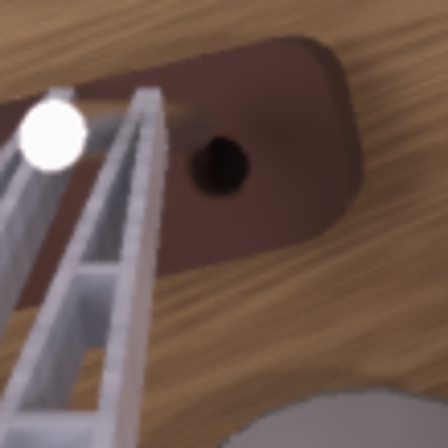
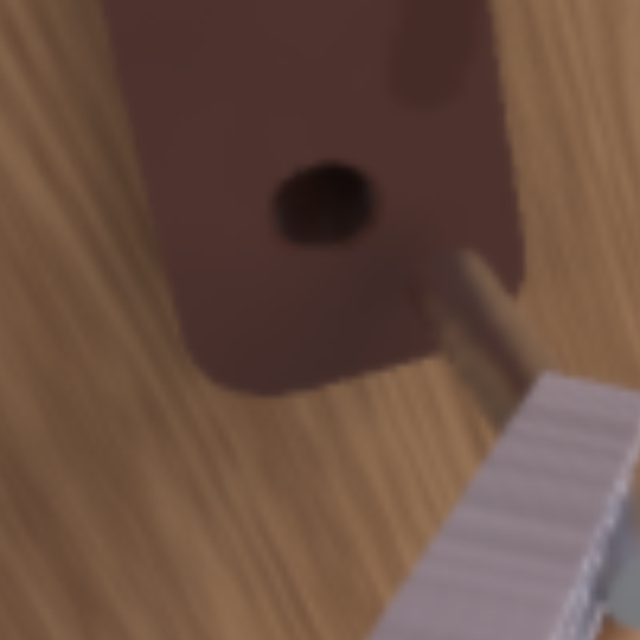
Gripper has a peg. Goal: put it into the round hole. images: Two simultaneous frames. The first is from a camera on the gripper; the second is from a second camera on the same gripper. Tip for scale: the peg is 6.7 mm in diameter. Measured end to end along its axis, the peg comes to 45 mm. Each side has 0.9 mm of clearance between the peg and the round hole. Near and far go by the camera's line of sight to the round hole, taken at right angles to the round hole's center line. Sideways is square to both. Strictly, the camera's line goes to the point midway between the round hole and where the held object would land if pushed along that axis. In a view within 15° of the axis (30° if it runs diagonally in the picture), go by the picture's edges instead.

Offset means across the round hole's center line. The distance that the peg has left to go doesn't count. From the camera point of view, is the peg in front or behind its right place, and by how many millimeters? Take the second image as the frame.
Behind, 2.3 mm
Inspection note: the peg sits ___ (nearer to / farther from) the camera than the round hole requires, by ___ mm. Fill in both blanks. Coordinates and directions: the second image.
Farther from, 2.3 mm
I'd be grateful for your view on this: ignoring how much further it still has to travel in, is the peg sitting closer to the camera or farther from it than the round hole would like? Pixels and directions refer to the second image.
farther
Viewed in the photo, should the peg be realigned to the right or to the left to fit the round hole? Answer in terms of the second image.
Left
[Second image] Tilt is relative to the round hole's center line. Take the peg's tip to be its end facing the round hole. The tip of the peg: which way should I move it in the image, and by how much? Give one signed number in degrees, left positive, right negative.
-6°
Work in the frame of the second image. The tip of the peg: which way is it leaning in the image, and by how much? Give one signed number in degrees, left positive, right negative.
6°
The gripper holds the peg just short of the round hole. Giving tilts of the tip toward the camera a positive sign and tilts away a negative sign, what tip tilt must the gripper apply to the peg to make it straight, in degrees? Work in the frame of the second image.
+2°
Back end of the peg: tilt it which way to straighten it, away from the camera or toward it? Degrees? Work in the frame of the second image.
Away from the camera, 2°
